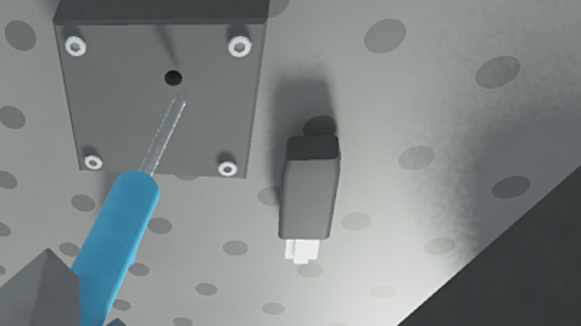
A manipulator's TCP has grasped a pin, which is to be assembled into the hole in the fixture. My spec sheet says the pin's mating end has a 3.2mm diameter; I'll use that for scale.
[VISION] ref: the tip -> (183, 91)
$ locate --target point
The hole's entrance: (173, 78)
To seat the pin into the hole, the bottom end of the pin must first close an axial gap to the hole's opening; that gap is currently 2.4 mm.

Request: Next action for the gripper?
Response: Tilt the pin's tail end 8° right and 8° farther from the camera, pivoting on its tip. Shift the pin 3.3 mm left and 1.5 mm closer to the camera. Then guide it straight in.
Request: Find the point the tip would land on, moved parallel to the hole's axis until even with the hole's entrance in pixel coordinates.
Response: (185, 85)
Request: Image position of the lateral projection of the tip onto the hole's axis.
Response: (172, 84)
